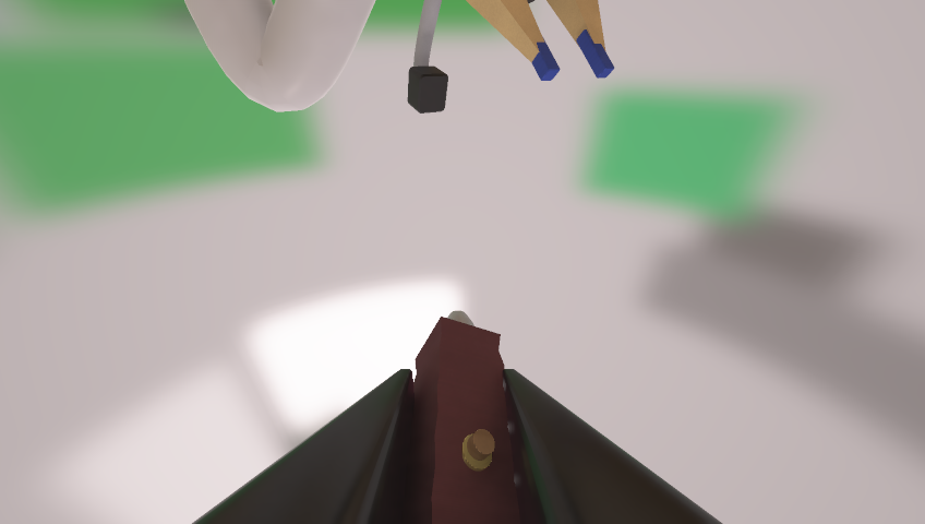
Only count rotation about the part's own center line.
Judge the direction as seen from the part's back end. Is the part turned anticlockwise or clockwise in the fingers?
clockwise

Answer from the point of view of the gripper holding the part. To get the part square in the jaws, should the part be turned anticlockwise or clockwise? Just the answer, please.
anticlockwise
